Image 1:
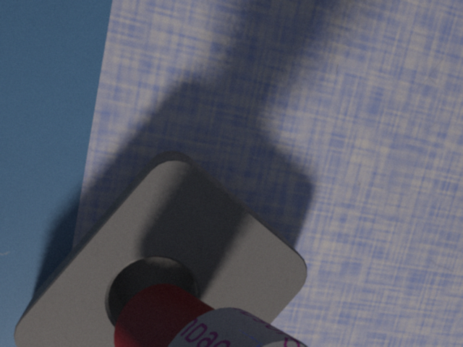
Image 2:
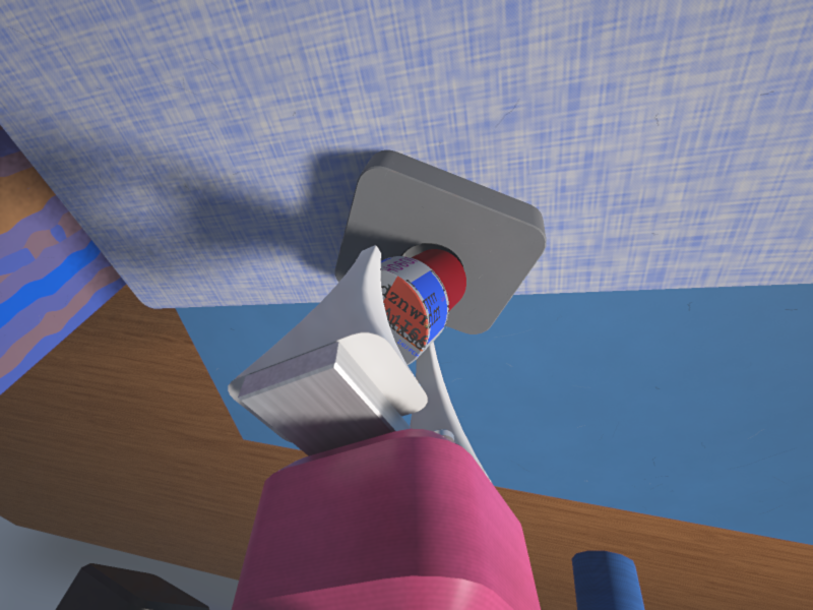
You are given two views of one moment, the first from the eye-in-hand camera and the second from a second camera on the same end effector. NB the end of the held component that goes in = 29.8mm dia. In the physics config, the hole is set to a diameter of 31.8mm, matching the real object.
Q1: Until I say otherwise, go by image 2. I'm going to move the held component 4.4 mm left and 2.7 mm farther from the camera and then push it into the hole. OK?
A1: Not yet. Swing the held component's back end 17° right and 19° farther from the camera, pivoting on its leading end. Then make that move, and slide it straight in.
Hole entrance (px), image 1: (153,299)
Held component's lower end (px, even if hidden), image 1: (154,324)
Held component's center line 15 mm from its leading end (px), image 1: (174,342)
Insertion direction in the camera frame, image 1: [-0.18, -0.19, 0.96]
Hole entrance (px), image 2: (430,271)
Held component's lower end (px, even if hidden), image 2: (437,279)
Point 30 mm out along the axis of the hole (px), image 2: (420,311)
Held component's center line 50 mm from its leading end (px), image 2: (391,311)
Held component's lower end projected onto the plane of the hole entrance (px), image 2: (439,269)
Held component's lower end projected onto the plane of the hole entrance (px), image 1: (154,312)
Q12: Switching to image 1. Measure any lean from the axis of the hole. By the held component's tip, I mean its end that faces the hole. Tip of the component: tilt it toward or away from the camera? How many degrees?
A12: Toward, 7°
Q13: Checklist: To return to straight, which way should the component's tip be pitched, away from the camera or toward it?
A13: The tip should be pitched 7° toward the camera.
